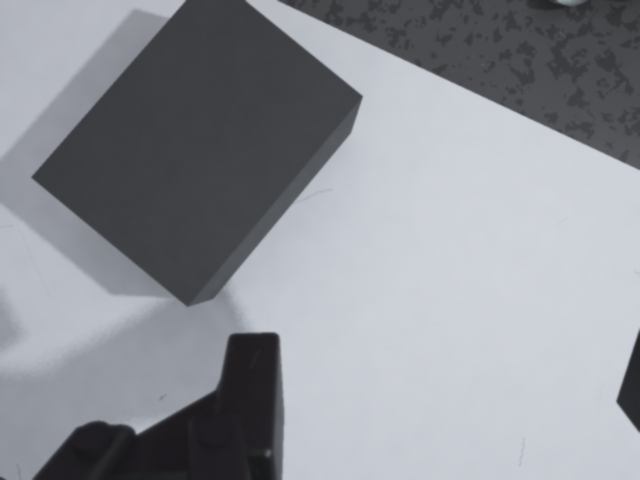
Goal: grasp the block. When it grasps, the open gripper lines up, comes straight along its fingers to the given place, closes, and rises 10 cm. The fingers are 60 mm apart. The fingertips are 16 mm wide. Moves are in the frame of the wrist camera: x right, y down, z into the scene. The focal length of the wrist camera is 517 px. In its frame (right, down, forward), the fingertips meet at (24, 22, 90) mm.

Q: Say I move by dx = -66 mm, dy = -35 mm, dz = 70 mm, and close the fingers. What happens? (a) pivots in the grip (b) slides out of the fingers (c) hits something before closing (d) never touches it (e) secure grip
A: c

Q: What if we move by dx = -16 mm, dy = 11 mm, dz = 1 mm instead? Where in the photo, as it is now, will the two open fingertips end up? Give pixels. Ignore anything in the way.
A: (190, 439) and (533, 425)

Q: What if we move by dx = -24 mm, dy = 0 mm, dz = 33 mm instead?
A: (189, 338) and (442, 329)

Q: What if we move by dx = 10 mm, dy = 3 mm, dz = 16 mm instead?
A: (338, 367) and (629, 357)

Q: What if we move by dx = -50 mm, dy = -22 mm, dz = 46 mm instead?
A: (101, 244) and (332, 237)
